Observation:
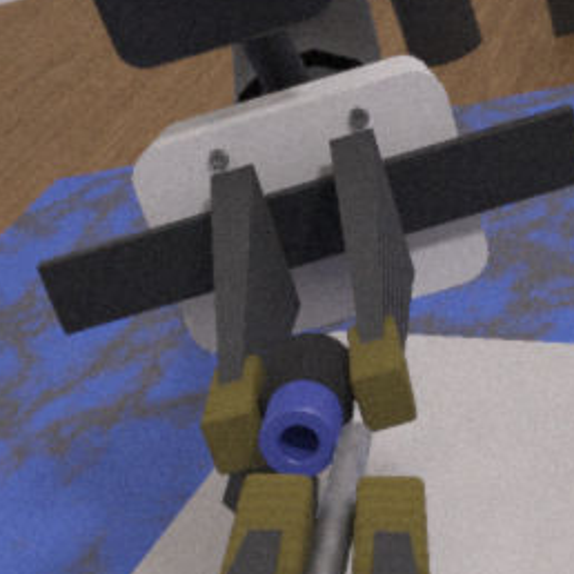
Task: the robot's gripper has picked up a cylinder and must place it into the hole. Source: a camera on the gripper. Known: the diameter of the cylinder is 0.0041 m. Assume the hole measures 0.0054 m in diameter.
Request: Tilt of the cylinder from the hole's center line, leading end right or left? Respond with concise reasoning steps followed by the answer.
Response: Leading end at (355, 436)
20 mm back along its center line: (336, 524)
If it were straight, that would be at (347, 524)
The difference has a component of 10.9 px left
At about 9.31 px/mm, that's 10.9 / 9.31 = 1.2 mm
Its back end leans asin(1.2 / 20) = 3° that way, so its leading end points right
Answer: right
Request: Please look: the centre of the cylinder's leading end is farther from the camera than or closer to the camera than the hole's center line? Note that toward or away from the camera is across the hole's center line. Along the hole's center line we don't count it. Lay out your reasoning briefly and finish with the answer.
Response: Leading end at (355, 436), hole at (298, 444)
Gap along the axis ≈ 3.1 mm
Pushed straight in, it lands at (356, 424)
Its miss has a component of 28.0 px closer to the camera
Scale that way ≈ 6.87 px/mm
Offset = 28.0 / 6.87 = 4.1 mm
Answer: closer
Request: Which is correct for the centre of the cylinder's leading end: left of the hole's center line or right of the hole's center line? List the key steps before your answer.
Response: Leading end at (355, 436), hole at (298, 444)
Gap along the axis ≈ 3.1 mm
Pushed straight in, it lands at (356, 424)
Its miss has a component of 54.7 px right
Scale that way ≈ 7.74 px/mm
Offset = 54.7 / 7.74 = 7.1 mm
Answer: right
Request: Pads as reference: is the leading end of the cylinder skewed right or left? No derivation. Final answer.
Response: right
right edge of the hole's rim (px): (319, 447)
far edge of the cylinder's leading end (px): (353, 450)
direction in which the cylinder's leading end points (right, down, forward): [0.07, -0.35, 0.94]
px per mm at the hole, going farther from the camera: 6.8
